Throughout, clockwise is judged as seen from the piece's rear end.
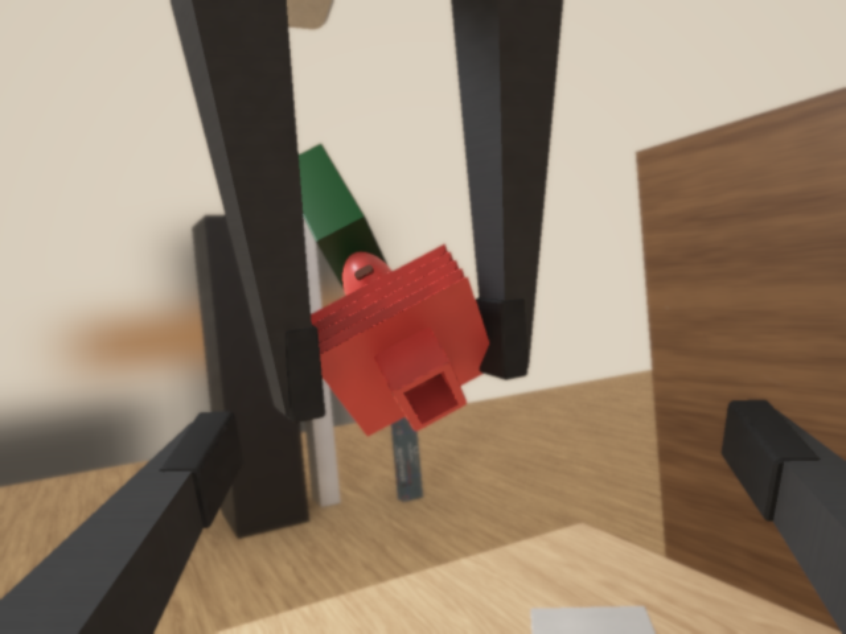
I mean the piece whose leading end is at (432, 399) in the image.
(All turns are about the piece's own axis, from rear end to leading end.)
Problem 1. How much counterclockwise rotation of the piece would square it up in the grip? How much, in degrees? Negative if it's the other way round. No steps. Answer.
30
